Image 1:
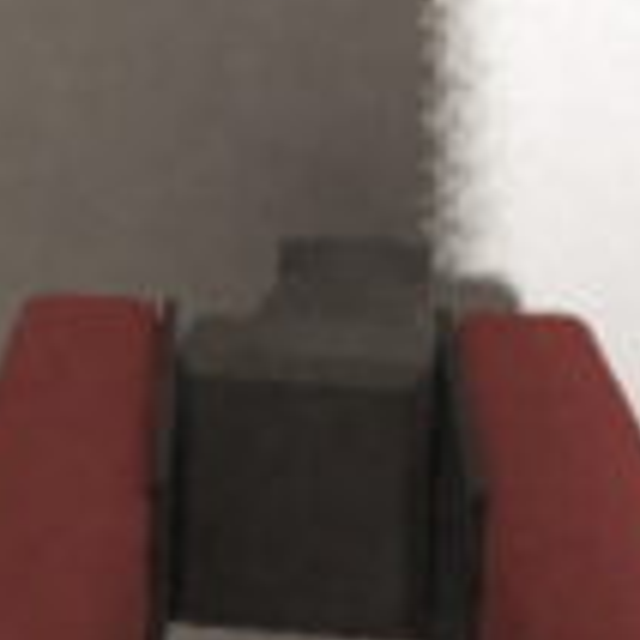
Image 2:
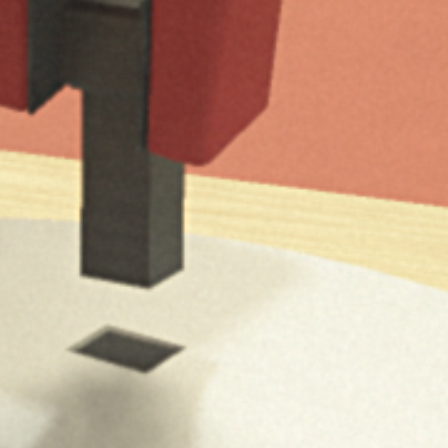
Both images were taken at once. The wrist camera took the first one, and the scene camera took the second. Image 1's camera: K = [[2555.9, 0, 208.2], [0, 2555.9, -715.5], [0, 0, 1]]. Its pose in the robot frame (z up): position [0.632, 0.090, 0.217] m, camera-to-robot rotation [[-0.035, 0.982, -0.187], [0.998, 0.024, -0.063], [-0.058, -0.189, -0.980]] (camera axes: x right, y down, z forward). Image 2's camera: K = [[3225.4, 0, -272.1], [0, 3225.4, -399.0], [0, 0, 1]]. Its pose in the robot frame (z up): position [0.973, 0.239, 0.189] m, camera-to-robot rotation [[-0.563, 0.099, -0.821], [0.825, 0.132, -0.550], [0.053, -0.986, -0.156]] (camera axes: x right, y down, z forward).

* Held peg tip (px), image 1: (351, 358)
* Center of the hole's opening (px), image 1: (351, 325)
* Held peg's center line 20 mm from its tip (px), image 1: (318, 441)
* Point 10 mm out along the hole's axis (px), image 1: (351, 362)
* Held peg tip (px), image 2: (132, 273)
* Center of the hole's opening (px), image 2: (126, 348)
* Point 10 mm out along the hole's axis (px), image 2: (132, 262)
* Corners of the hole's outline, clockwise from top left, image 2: (69, 349), (108, 326), (182, 347), (144, 371)
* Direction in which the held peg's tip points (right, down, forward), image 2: [0.00, 0.99, 0.10]
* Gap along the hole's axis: 8.7 mm
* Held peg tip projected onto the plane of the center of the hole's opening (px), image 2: (126, 348)
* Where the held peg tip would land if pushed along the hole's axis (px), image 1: (352, 325)
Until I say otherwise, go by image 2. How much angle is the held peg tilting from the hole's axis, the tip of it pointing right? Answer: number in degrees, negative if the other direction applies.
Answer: +4
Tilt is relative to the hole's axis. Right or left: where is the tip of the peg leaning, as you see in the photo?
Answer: right
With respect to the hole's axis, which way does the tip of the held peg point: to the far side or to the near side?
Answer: Near side
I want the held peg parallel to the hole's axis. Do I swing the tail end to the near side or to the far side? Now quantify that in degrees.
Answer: 3° to the near side
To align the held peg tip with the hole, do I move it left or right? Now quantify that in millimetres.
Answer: 0.0 mm
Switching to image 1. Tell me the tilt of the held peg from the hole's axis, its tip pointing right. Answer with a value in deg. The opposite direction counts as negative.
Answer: +4
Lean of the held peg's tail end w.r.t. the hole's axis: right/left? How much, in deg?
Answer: 4° left
